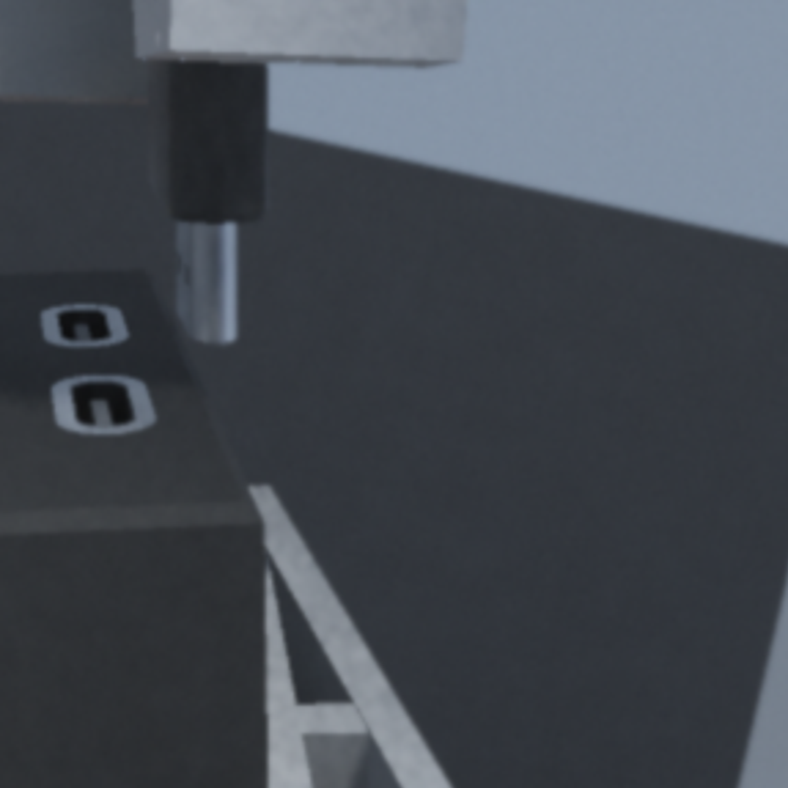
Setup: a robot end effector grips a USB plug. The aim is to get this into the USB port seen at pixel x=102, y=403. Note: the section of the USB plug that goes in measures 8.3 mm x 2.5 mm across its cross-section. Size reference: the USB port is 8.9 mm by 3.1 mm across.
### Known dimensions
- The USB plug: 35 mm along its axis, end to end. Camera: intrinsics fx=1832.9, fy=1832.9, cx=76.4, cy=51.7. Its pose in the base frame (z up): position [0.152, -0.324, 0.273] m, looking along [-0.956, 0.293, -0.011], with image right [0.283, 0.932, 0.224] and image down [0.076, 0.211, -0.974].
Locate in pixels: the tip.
x=206, y=328
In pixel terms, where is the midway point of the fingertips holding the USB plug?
x=203, y=81
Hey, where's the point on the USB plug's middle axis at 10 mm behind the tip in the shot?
x=205, y=147
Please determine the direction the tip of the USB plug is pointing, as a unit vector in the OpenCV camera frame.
[0.01, 1.00, 0.08]
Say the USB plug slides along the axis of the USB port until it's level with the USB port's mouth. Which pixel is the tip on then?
x=207, y=373
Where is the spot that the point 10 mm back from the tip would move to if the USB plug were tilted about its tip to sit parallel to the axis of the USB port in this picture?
x=202, y=147
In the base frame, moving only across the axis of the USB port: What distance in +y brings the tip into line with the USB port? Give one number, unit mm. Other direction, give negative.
-6.9
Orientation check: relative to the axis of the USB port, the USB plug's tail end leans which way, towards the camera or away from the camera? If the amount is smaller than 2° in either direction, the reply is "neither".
neither
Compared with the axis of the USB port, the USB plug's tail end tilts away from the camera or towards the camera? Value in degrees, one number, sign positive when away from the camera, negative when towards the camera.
0
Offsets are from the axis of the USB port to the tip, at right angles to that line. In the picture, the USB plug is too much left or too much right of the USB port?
Too much right
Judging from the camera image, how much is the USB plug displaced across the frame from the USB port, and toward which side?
5.7 mm toward the right
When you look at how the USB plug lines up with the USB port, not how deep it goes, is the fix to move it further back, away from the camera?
No
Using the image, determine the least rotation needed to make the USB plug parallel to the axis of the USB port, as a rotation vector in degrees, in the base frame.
[1, 0, 0]
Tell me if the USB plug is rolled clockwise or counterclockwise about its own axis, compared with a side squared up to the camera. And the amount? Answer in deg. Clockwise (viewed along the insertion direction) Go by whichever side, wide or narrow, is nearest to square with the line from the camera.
counterclockwise, 7°
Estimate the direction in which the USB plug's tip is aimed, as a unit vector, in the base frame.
[0.00, 0.24, -0.97]
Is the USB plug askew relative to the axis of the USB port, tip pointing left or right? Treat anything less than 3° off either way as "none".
none
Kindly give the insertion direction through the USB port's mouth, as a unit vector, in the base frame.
[0.00, 0.26, -0.97]
